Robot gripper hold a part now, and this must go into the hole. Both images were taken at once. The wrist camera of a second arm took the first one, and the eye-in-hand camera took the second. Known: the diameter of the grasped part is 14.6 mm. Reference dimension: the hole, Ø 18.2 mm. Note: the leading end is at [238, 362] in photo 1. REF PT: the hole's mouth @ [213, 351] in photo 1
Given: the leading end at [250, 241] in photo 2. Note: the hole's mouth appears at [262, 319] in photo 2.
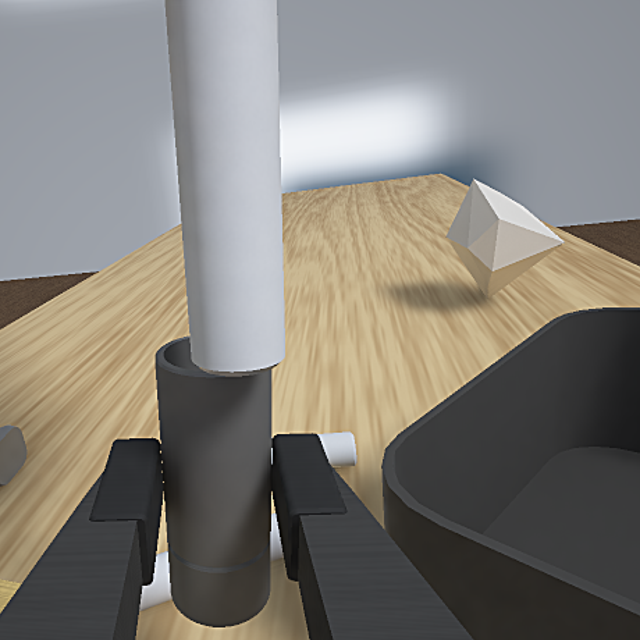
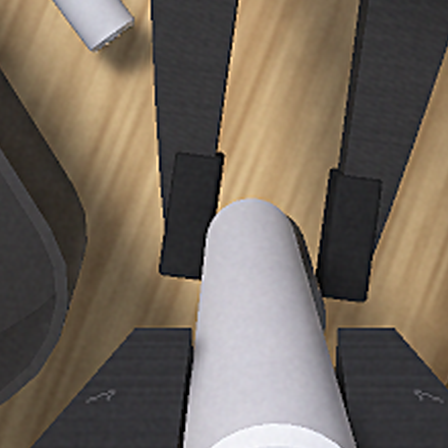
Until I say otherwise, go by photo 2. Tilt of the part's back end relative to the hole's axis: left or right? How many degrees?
1° right
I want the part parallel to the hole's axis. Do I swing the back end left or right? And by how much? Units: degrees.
1° left
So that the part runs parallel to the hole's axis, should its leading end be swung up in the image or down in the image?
Down
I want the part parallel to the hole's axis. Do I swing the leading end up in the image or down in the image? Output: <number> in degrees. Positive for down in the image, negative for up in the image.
+3
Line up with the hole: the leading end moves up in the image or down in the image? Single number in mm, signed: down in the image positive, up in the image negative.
+13.5
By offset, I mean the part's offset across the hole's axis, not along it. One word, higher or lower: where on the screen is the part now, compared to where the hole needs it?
higher
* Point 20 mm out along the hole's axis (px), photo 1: [210, 241]
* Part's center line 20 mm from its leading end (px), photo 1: [232, 233]
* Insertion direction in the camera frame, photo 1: [0.03, 0.94, 0.33]
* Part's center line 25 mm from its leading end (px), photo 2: [254, 286]
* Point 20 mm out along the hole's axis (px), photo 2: [264, 356]
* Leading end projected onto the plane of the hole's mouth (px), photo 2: [250, 238]
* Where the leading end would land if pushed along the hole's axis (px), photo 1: [238, 380]
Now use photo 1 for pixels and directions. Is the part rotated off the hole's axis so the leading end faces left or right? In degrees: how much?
2° right
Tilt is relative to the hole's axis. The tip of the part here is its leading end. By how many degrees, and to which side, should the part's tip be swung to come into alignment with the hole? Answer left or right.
2 degrees, left
